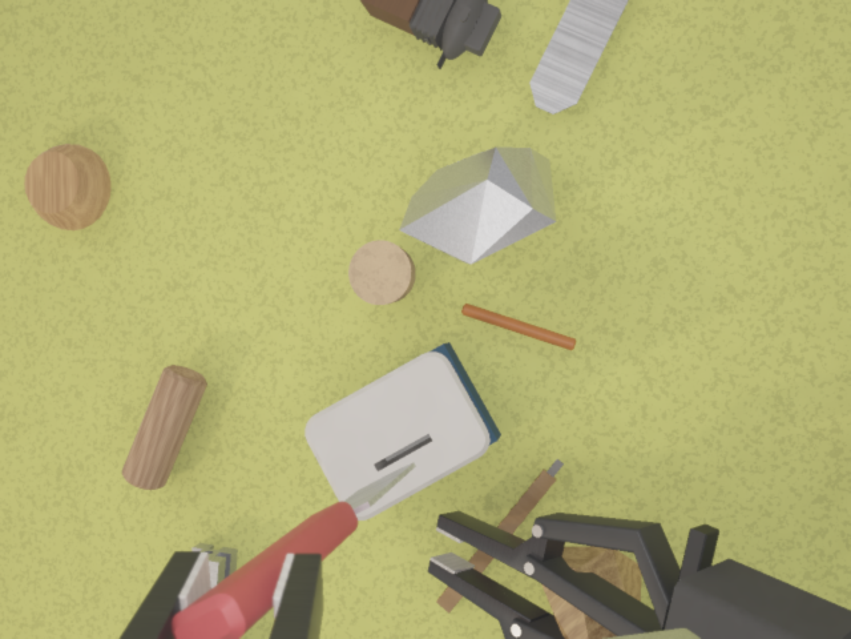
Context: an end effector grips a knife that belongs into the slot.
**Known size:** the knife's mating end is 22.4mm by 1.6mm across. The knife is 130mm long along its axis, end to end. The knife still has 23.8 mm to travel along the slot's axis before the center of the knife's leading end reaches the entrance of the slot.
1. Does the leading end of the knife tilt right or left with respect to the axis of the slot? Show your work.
Leading end at (392, 473)
50 mm back along its center line: (346, 511)
If it were straight, that would be at (376, 496)
The difference has a component of 30.8 px left
At about 3.52 px/mm, that's 30.8 / 3.52 = 8.8 mm
Its rear end leans asin(8.8 / 50) = 10° that way, so its leading end points right
=> right
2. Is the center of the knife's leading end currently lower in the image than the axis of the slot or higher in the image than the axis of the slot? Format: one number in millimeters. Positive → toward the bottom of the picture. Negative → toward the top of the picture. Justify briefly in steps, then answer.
Leading end at (392, 473), slot at (403, 452)
Gap along the axis ≈ 23.8 mm
Pushed straight in, it lands at (398, 465)
Its miss has a component of 12.7 px toward the bottom of the picture
Scale that way ≈ 2.67 px/mm
Offset = 12.7 / 2.67 = 4.8 mm
=> 4.8
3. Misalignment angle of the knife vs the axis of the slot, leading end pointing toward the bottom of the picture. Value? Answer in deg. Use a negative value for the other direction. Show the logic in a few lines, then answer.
Leading end at (392, 473)
50 mm back along its center line: (346, 511)
If it were straight, that would be at (376, 496)
The difference has a component of 16.4 px toward the bottom of the picture
At about 3.6 px/mm, that's 16.4 / 3.6 = 4.6 mm
Its rear end leans asin(4.6 / 50) = 5° that way, so its leading end points toward the top of the picture
=> -5
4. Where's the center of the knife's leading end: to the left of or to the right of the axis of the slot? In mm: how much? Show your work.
Leading end at (392, 473), slot at (403, 452)
Gap along the axis ≈ 23.8 mm
Pushed straight in, it lands at (398, 465)
Its miss has a component of 4.7 px left
Scale that way ≈ 2.63 px/mm
Offset = 4.7 / 2.63 = 1.8 mm
=> 1.8 mm left
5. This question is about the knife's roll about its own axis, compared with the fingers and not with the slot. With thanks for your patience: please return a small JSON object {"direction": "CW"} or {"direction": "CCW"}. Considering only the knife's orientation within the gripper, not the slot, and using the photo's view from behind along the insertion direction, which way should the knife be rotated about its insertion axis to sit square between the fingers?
{"direction": "CW"}
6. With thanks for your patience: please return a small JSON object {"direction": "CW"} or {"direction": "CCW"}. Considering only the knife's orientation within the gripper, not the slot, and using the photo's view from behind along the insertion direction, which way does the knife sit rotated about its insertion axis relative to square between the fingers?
{"direction": "CCW"}
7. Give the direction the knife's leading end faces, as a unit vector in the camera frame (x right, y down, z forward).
[0.22, -0.02, 0.98]
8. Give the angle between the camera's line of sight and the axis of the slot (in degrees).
7
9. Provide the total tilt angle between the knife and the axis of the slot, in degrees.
11
